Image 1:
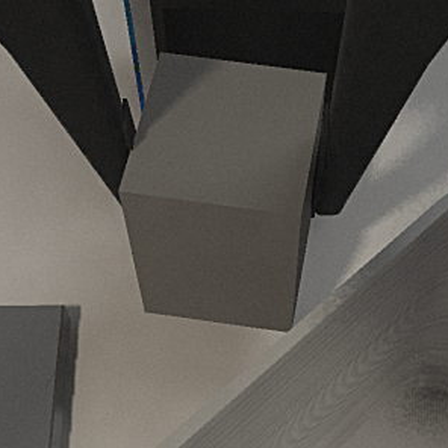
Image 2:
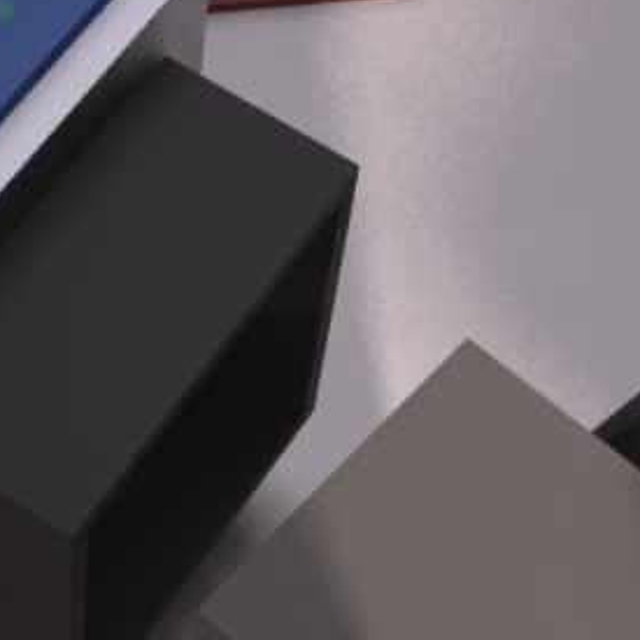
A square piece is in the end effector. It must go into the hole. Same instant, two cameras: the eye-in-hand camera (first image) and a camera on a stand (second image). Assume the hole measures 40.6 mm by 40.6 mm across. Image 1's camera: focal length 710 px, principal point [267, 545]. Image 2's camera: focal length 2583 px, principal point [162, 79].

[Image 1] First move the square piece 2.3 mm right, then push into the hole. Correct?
No. Tilt the square piece's tail end 8 degrees right, pivoting on its leading end. Then make that move, and push it straight in.
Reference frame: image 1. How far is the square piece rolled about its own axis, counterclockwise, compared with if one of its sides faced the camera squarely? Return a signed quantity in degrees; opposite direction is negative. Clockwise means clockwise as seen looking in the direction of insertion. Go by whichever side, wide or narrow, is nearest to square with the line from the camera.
12
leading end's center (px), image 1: [244, 137]
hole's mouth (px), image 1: [254, 97]
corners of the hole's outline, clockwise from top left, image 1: [162, 7], [347, 12], [328, 168], [179, 165]
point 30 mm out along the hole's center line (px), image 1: [252, 190]
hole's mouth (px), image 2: [207, 466]
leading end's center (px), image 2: [317, 561]
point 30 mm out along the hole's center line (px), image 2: [483, 638]
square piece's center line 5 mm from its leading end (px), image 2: [359, 596]
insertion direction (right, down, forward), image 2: [-0.83, -0.47, 0.30]
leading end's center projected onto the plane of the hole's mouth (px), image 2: [194, 483]
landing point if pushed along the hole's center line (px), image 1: [245, 96]
